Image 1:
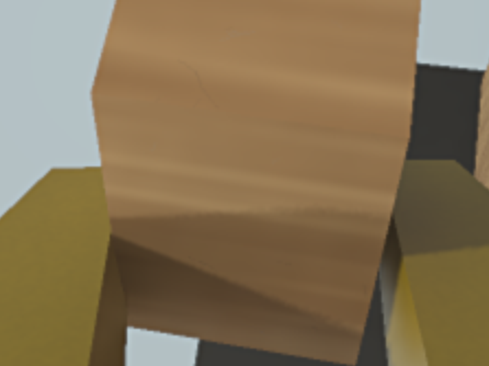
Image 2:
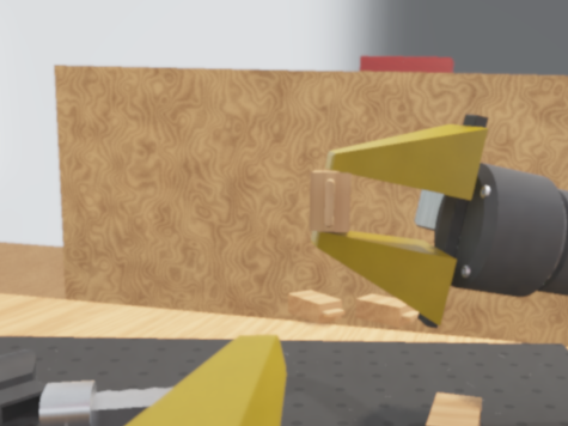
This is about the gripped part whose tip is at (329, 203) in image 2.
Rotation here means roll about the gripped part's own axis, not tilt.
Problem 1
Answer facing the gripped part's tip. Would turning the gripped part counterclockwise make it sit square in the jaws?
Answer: No

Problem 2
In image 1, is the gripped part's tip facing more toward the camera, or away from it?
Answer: Away

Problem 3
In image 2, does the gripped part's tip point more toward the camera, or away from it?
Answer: Toward

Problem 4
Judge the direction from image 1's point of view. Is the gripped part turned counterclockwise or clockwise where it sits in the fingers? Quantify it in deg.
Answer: Clockwise, 10 degrees
